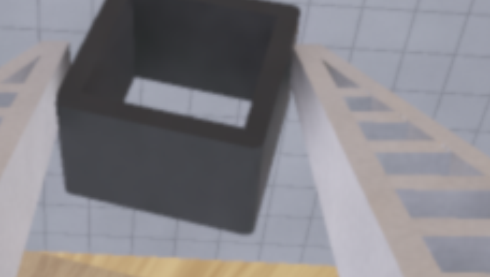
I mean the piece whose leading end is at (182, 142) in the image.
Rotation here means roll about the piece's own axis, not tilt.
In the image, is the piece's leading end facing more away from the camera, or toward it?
Away
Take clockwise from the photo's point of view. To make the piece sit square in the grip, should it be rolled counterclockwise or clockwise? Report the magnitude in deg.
Counterclockwise, 15°
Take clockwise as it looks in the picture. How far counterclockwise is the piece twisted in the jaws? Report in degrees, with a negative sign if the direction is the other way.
-15
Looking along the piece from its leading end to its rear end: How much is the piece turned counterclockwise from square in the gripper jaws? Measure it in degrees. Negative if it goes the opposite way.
15
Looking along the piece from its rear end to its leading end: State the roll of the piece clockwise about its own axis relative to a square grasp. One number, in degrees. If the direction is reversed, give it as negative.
15
